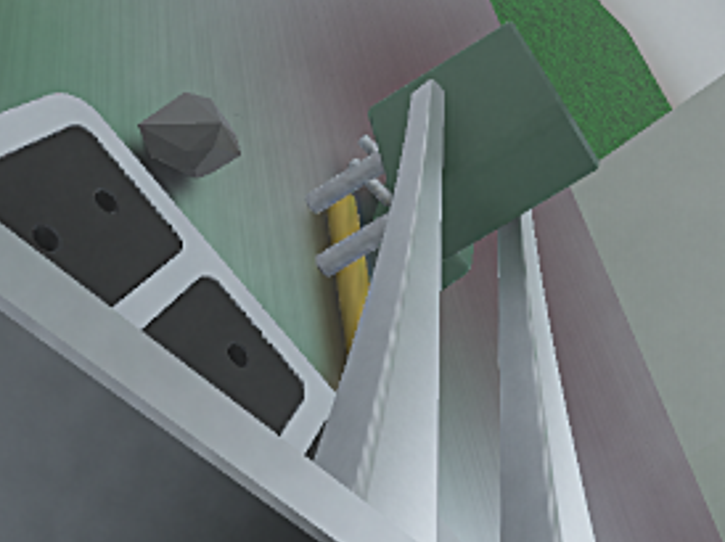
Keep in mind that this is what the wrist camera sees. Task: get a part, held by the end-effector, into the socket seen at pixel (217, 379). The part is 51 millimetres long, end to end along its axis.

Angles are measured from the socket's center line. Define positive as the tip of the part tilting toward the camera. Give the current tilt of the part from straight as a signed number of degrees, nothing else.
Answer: 13
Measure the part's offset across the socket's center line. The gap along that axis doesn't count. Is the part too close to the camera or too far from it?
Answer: Too far
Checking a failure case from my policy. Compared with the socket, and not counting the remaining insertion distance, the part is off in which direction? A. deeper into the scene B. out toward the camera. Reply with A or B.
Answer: A
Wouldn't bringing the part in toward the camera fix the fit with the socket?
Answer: Yes
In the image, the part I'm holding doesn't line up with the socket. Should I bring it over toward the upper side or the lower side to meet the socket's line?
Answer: lower
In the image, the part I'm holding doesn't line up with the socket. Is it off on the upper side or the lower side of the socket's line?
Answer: upper
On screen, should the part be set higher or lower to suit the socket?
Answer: lower
